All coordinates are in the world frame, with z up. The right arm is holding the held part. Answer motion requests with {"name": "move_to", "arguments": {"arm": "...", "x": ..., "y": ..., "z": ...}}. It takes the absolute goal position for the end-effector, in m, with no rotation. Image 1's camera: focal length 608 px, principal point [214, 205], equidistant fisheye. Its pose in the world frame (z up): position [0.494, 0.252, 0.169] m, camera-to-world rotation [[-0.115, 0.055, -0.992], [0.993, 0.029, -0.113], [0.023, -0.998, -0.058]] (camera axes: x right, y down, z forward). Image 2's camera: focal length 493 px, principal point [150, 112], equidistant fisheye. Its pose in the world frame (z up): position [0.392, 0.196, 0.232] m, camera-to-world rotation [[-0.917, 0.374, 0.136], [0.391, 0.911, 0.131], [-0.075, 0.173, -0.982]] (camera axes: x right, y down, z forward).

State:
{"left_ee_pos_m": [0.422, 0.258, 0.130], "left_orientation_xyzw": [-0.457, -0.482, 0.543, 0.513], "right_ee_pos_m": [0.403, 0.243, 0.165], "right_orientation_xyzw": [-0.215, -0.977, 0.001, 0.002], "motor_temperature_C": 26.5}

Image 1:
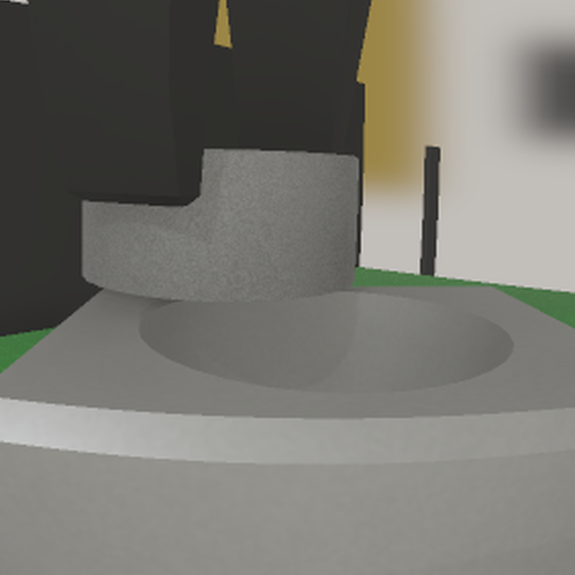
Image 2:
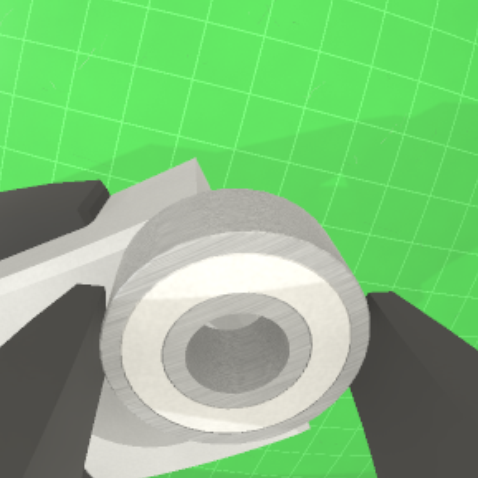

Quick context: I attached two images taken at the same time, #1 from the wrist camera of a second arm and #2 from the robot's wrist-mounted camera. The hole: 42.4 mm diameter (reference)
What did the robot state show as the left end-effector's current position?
[0.422, 0.258, 0.130]
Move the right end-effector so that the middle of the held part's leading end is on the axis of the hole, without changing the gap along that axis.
{"name": "move_to", "arguments": {"arm": "right", "x": 0.427, "y": 0.258, "z": 0.165}}
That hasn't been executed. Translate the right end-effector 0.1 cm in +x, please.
{"name": "move_to", "arguments": {"arm": "right", "x": 0.404, "y": 0.243, "z": 0.165}}
